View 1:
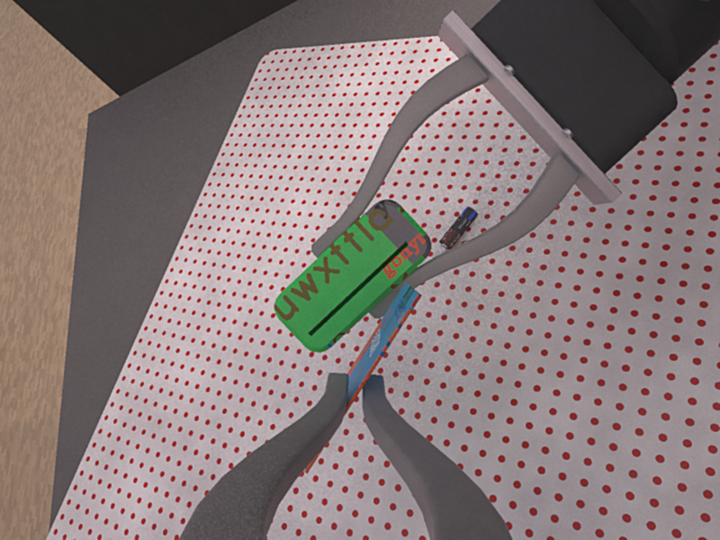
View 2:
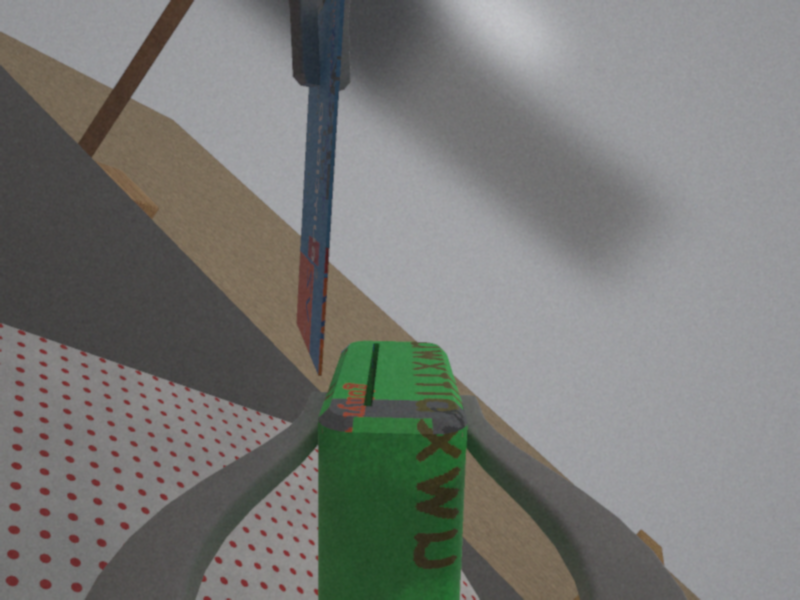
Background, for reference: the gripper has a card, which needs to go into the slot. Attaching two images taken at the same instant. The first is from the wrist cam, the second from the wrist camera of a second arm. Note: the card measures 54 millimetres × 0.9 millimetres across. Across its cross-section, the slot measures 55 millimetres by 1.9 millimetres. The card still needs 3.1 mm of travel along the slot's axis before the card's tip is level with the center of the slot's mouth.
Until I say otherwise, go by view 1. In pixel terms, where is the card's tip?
(370, 339)

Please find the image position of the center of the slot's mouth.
(358, 289)

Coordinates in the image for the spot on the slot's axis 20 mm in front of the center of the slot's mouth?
(357, 293)

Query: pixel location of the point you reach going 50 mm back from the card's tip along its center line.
(366, 360)

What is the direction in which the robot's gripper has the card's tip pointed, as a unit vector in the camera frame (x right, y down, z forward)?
[0.06, -0.01, 1.00]

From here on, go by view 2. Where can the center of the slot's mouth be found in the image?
(372, 369)

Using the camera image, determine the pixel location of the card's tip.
(307, 345)

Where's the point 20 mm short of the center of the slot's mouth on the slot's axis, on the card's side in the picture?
(374, 290)

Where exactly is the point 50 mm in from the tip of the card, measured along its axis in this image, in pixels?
(317, 153)

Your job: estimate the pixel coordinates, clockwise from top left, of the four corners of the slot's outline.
(373, 343), (379, 343), (372, 405), (363, 405)

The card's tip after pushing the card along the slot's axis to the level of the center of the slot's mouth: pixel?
(307, 357)

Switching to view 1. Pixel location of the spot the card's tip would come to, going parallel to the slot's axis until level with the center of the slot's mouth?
(370, 337)

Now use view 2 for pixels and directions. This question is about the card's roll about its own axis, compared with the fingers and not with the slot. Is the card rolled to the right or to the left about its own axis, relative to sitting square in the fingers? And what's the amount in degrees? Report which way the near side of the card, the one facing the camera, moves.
Left, 30°

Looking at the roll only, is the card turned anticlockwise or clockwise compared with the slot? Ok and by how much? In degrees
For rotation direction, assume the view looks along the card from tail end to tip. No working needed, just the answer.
Anticlockwise, 14°

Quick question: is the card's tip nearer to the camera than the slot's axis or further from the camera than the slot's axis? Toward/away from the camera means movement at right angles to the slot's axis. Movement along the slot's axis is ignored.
Further

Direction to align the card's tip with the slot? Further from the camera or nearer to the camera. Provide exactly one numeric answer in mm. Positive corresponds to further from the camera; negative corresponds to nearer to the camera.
-11.7

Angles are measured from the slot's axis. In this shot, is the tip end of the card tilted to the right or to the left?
It's tilted to the left.

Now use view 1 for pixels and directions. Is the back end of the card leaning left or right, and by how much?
Left, 2°

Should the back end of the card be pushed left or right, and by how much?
Right, 2°
